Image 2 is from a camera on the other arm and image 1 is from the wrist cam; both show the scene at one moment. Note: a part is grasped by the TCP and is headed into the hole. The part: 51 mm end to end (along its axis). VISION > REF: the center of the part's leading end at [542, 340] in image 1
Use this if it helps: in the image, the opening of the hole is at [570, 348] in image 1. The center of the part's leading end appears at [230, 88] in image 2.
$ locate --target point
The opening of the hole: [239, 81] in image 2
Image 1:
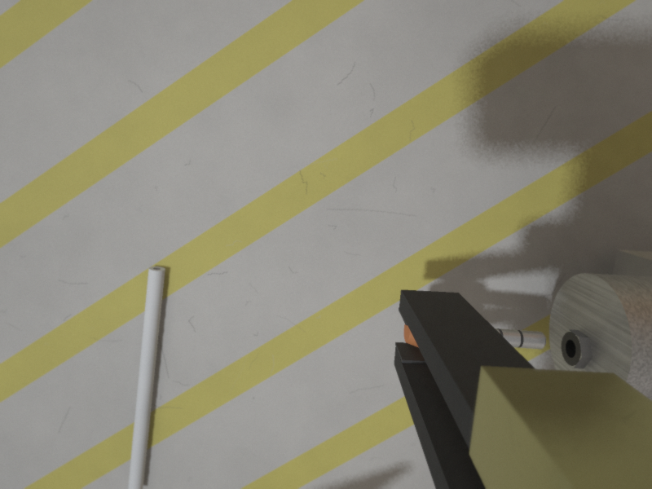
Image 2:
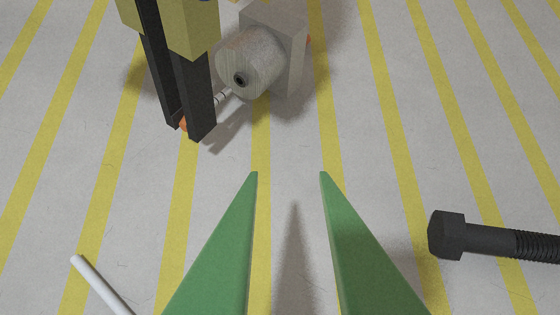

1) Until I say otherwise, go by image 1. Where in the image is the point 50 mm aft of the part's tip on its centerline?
[409, 331]
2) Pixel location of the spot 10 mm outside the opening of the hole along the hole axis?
[543, 347]
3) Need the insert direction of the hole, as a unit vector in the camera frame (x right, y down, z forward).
[1.00, 0.05, 0.01]
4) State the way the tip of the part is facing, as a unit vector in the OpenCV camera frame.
[1.00, 0.08, 0.05]
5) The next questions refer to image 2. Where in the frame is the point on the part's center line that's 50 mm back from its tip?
[184, 126]
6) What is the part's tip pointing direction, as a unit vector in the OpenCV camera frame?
[0.59, -0.63, 0.51]
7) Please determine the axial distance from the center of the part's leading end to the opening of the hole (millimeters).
9.6 mm
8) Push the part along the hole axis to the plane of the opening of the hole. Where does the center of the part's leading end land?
[237, 81]
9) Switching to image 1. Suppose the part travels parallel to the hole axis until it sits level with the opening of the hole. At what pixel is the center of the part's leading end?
[568, 341]
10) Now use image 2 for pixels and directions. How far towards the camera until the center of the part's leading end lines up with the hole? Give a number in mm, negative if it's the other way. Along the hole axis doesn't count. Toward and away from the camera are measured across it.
+2.6
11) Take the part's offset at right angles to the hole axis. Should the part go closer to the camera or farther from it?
Closer
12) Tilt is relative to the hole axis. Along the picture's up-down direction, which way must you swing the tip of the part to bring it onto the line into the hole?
Upward
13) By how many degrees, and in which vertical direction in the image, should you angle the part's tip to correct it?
3° up
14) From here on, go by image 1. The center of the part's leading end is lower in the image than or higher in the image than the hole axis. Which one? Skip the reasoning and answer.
higher
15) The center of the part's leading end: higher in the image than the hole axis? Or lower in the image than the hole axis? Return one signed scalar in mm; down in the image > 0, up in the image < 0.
-2.4
